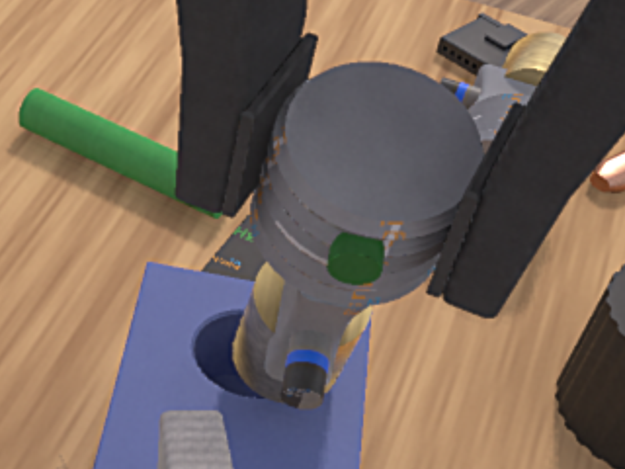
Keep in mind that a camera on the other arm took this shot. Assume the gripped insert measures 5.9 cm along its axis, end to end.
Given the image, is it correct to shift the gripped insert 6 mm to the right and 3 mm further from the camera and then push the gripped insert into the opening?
Not yet. That move goes the wrong way. Swing the gripped insert's top 4° to the left and 15° further from the camera, pivoting on its tip. Shift the gripped insert 6 mm to the left and 3 mm further from the camera. Then push it straight in.

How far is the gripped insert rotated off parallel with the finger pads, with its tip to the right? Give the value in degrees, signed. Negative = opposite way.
-7
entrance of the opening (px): (252, 352)
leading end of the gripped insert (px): (286, 357)
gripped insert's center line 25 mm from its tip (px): (321, 279)
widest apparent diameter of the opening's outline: 118 px
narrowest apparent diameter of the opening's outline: 82 px
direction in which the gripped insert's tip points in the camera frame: [-0.06, 0.41, 0.91]
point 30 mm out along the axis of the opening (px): (286, 218)
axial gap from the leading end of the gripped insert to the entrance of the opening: 3 mm
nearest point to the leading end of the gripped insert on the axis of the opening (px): (256, 339)
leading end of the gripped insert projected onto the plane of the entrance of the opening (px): (282, 370)
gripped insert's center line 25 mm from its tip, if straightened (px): (317, 245)
